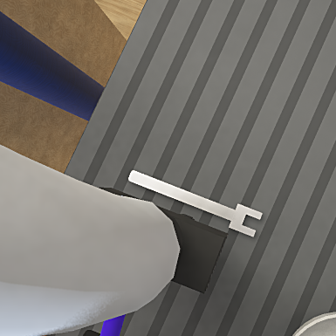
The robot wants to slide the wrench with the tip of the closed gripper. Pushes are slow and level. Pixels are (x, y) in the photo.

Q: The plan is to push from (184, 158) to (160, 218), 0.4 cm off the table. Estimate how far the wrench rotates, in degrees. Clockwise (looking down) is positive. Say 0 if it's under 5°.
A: -36

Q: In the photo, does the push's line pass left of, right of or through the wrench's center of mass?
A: Left of it

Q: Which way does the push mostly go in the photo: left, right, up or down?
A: down
